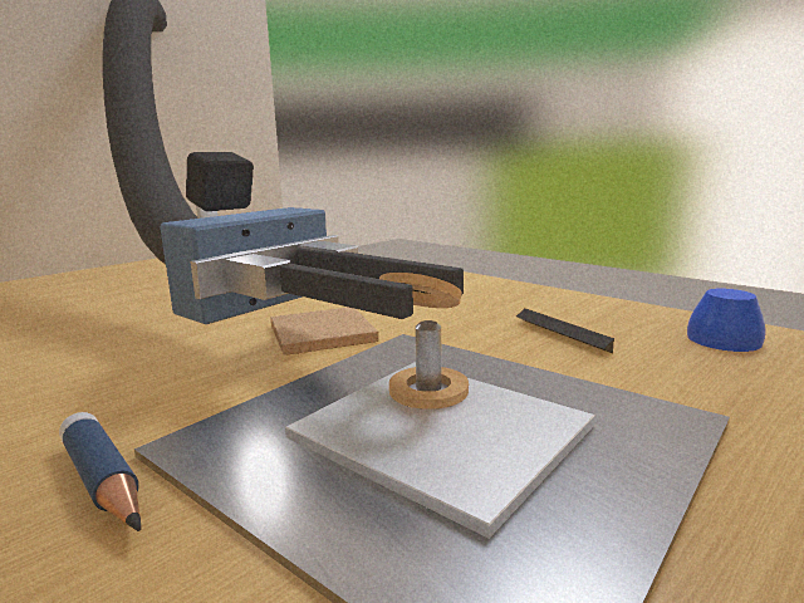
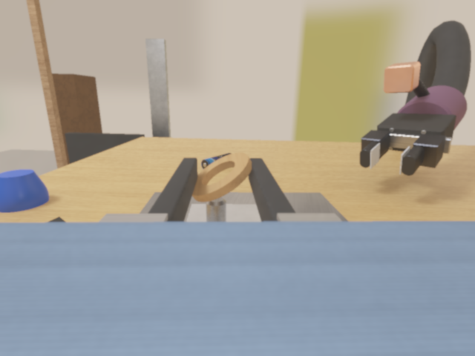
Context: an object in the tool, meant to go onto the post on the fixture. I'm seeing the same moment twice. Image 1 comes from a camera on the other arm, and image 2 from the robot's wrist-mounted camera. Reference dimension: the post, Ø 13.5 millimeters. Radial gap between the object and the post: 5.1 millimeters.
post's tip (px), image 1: (428, 323)
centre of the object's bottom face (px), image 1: (418, 296)
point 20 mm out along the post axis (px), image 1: (427, 285)
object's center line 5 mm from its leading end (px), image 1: (420, 287)
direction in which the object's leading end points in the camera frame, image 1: [-0.19, 0.96, -0.23]
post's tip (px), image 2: (216, 199)
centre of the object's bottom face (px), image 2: (222, 179)
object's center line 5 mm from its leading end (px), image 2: (218, 172)
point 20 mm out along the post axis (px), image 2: (216, 169)
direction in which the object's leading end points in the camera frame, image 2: [0.48, 0.78, 0.40]
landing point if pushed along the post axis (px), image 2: (222, 200)
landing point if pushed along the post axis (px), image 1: (418, 324)
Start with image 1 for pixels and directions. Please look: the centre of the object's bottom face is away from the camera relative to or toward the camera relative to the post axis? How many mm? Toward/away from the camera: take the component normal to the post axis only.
toward, 1.4 mm
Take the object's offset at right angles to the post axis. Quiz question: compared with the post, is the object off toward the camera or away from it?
Toward it
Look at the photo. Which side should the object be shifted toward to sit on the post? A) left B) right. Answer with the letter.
B
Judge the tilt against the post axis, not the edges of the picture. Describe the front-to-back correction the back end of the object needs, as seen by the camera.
Leaning toward the camera
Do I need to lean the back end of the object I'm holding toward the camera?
Yes.
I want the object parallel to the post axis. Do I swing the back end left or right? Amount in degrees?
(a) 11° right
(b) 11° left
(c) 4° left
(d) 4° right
b
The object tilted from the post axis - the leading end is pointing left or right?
left
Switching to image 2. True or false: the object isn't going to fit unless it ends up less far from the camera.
False
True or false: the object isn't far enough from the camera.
True
